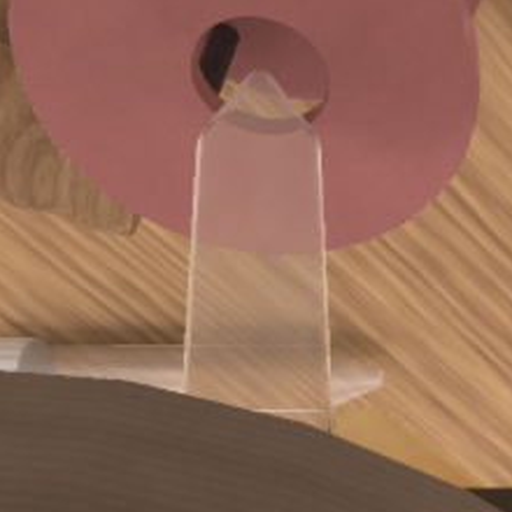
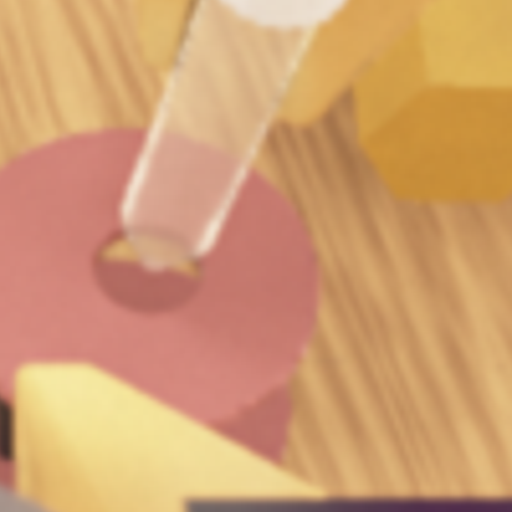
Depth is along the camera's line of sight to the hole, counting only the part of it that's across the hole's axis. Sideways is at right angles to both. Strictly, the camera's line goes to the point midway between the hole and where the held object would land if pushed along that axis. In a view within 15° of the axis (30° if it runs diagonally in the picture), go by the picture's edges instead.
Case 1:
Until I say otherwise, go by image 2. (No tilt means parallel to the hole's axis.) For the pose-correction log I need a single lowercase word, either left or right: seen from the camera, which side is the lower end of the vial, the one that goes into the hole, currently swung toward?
left
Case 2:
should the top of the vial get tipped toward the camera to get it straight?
no
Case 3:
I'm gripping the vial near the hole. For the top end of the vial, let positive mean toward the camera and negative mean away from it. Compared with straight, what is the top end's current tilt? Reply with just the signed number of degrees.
7
